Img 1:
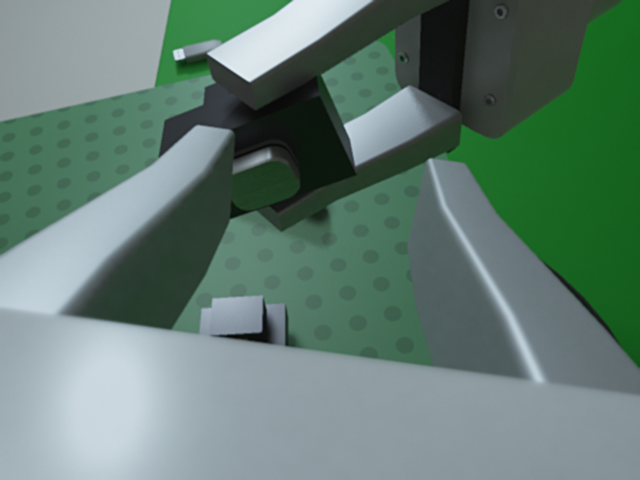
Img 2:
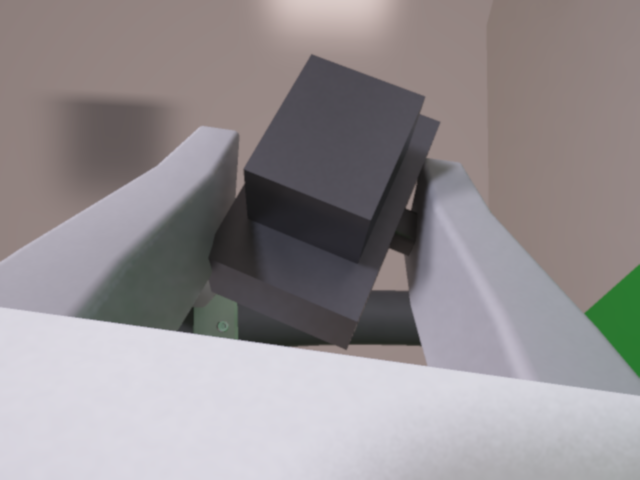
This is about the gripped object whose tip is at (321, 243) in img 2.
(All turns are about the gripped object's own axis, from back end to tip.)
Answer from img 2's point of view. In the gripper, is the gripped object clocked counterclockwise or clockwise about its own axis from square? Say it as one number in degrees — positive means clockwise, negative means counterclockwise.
16
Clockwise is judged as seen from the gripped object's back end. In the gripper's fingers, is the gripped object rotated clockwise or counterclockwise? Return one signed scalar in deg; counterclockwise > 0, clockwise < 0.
-16
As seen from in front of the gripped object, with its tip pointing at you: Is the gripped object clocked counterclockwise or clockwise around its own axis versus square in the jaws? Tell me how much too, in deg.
16 degrees counterclockwise
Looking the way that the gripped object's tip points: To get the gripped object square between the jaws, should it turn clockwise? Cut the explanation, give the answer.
no
